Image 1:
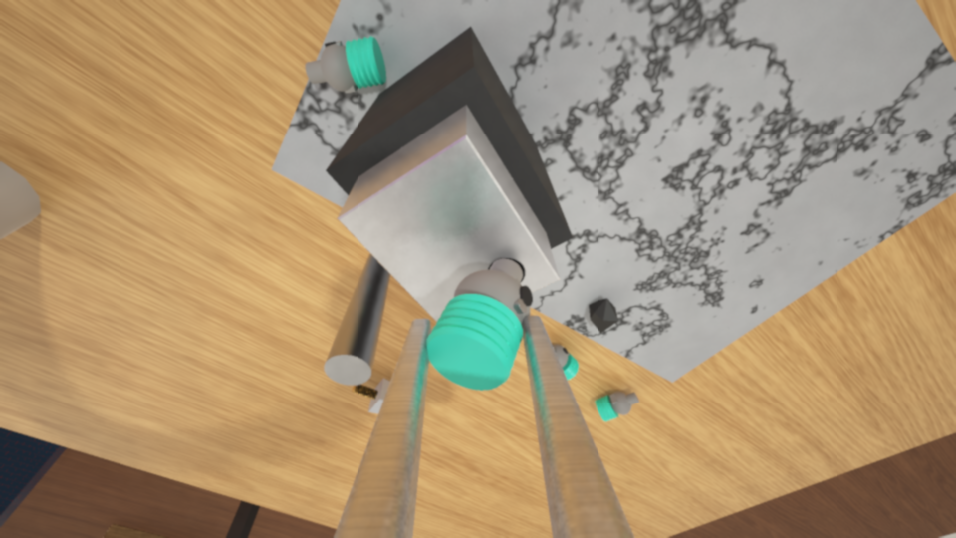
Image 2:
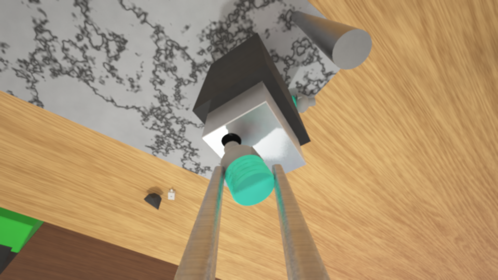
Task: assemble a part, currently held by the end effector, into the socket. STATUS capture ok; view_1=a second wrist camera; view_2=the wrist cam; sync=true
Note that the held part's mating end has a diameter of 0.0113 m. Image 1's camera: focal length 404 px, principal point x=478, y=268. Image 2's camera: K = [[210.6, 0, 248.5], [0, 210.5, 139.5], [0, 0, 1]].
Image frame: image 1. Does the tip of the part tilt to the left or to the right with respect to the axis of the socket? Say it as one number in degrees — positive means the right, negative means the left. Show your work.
Tip at x=507, y=271
30 mm back along its center line: x=478, y=333
If it were straight, that would be at x=515, y=333
The difference has a component of 36.7 px to the left
At about 3.44 px/mm, that's 36.7 / 3.44 = 10.7 mm
Its tail end leans asin(10.7 / 30) = 21° that way, so its tip points to the right
Answer: 21

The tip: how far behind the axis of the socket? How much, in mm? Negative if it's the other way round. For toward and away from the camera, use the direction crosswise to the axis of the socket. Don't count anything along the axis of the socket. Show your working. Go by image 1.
Image 1: tip at x=507, y=271, socket at x=505, y=273
Image 2: tip at x=231, y=148, socket at x=231, y=141
Let g be the gap along the axis, d the offset away from image 1's camera, and s the offset to the right in image 1
s ≈ 0.6 mm
In image 1 it looks -0.9 mm out along the axis: 0.61 g + 0.79 d = -0.9
In image 2 it looks 4.5 mm out along the axis: 0.6 g - 0.77 d + 0.2 s = 4.5
Solving: g = 2.9 mm, d = -3.4 mm
Answer: -3.4

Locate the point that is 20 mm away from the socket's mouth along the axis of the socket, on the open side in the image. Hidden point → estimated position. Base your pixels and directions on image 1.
x=510, y=311

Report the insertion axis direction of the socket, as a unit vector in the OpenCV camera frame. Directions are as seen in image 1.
[-0.02, -0.59, 0.80]

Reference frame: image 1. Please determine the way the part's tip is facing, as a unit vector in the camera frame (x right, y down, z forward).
[0.33, -0.61, 0.72]

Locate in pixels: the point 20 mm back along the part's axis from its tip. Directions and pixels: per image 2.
x=241, y=165

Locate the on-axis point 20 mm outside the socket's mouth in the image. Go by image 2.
x=229, y=161

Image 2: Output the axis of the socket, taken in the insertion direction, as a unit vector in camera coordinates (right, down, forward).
[-0.02, -0.59, 0.80]

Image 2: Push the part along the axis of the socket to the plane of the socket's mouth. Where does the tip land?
x=231, y=145

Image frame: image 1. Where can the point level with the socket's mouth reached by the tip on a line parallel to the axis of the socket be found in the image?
x=506, y=266

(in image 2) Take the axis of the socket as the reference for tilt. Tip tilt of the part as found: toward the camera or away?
As found, the tip is tilted 6° away from the camera.

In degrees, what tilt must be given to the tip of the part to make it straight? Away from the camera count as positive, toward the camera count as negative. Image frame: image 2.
-6°
